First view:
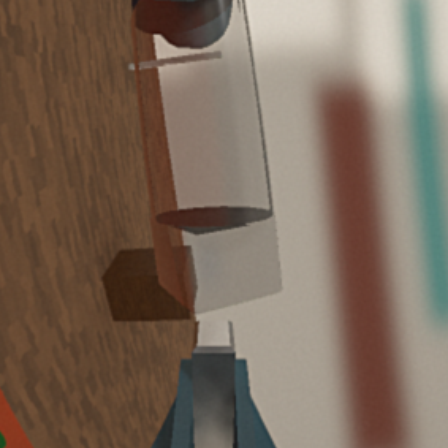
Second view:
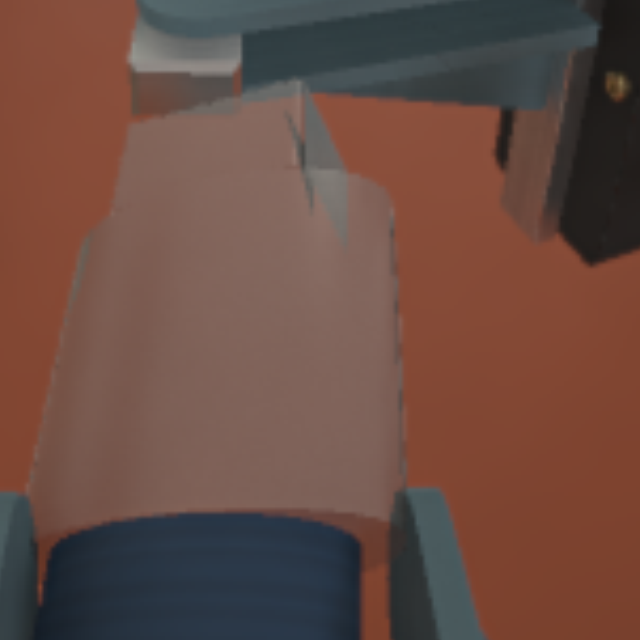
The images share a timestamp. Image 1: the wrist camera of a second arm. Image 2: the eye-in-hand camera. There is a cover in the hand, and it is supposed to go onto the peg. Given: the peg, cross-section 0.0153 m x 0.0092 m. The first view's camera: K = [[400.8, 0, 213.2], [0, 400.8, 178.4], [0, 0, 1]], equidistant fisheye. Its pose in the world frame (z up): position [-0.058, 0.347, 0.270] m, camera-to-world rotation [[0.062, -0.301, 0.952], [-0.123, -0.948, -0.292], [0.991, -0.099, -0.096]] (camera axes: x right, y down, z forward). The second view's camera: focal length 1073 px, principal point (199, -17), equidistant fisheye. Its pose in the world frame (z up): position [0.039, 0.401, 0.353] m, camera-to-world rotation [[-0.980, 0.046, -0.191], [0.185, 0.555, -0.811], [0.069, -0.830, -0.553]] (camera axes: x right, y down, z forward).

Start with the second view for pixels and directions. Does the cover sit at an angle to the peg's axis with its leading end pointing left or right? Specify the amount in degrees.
3 degrees right
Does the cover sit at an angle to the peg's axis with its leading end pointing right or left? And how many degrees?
3 degrees right
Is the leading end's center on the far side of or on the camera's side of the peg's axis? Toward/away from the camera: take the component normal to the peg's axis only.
Camera's side
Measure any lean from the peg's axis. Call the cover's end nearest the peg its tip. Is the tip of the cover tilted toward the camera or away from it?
toward
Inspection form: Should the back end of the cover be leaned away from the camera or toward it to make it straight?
The back end should be leaned 7° toward the camera.
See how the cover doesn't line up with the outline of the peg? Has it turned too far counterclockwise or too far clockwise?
counterclockwise
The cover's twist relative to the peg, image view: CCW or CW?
CCW
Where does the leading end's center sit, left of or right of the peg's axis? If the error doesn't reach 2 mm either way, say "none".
Right
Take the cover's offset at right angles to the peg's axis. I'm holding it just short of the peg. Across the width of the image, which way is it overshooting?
To the right.
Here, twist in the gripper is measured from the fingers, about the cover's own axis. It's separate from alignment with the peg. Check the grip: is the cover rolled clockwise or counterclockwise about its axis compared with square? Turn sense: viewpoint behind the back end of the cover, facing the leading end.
Counterclockwise
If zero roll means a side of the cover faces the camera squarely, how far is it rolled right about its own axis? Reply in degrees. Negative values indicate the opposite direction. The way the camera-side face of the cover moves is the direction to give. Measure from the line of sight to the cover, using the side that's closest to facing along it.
-26
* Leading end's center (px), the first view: (215, 288)
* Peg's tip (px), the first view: (213, 332)
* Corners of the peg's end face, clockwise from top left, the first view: (199, 320), (228, 320), (230, 345), (197, 345)
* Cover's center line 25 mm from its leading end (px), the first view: (199, 162)
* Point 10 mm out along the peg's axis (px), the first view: (213, 291)
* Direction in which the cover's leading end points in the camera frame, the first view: [0.12, 0.99, 0.02]
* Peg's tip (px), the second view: (185, 94)
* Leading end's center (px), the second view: (238, 150)
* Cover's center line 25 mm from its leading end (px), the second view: (224, 303)
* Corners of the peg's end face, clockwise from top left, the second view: (136, 72), (232, 73), (232, 115), (139, 114)
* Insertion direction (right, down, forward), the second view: [0.04, -0.46, 0.89]
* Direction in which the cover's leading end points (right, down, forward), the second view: [0.09, -0.56, 0.82]
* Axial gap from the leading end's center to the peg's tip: 13.5 mm
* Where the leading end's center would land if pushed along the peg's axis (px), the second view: (238, 92)
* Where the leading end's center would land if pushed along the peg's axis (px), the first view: (215, 347)
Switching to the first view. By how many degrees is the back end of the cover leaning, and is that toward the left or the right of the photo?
7°, toward the left.
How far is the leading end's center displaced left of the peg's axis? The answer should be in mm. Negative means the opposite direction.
-0.4
